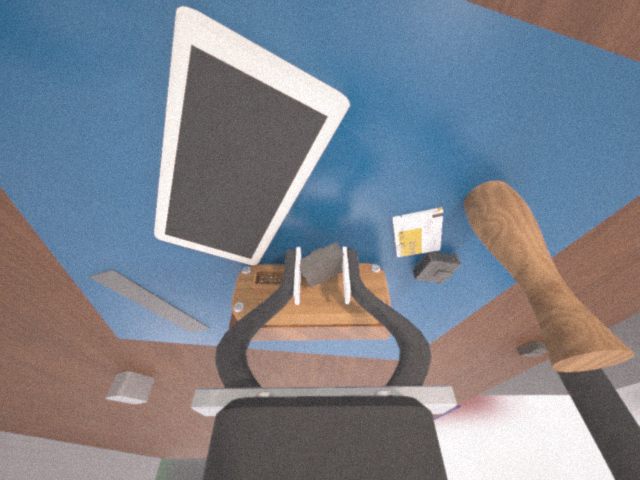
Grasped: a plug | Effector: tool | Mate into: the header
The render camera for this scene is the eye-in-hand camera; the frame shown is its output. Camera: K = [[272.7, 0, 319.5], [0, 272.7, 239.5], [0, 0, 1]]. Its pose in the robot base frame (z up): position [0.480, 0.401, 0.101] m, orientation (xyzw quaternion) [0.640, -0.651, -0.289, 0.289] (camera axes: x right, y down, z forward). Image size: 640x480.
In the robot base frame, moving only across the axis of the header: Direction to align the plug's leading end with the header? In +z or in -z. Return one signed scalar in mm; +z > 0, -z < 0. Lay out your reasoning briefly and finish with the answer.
Move right ≈ -26.8 mm, along [0.00, -0.99, -0.14]
Move away from the camera ≈ 4.8 mm, along [0.00, 0.14, -0.99]
z: -26.8 × -0.14 + 4.8 × -0.99 = -1.0 mm
=> -1.0

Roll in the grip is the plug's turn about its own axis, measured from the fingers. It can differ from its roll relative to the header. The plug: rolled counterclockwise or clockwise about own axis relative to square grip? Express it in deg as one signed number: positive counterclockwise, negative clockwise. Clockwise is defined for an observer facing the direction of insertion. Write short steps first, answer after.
Across its leading end, its midline runs from (307,282) to (341,265)
Square in the fingers, that would run from (305,275) to (343,272)
So it's rolled about 25° counterclockwise
=> 25

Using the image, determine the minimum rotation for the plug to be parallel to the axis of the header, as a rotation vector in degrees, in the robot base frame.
[0, 9, -7]

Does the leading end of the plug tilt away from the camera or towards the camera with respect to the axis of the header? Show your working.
If it were straight, the plug would be seen about 35° from end-on
It's seen about 26° from end-on
Its rear end leans 35 - 26 = 9° towards the camera, so its leading end points away from the camera
=> Away

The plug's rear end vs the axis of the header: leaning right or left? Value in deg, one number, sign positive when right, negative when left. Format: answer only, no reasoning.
-9

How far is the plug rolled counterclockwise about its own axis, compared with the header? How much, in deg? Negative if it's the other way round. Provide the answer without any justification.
24

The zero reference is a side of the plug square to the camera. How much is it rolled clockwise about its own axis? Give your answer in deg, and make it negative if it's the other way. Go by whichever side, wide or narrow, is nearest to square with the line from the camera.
-11

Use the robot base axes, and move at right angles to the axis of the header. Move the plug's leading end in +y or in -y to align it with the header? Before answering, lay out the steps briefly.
Move right ≈ -26.8 mm, along [0.00, -0.99, -0.14]
Move away from the camera ≈ 4.8 mm, along [0.00, 0.14, -0.99]
y: -26.8 × -0.99 + 4.8 × 0.14 = 27.2 mm
=> +y

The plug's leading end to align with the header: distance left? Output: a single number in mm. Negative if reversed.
26.8

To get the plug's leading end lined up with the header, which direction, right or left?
Left

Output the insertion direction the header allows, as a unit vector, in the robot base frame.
[-1.00, 0.00, 0.00]

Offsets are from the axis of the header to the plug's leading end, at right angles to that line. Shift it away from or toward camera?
Away

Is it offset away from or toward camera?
Toward
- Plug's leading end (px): (324,274)
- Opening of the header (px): (275,277)
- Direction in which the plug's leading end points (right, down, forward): [0.14, 0.53, 0.84]
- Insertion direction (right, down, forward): [0.01, 0.67, 0.75]
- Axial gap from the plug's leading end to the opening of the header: 4.0 mm
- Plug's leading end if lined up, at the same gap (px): (274,273)
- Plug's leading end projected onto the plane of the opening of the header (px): (324,278)
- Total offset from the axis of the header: 27.2 mm
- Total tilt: 12 deg
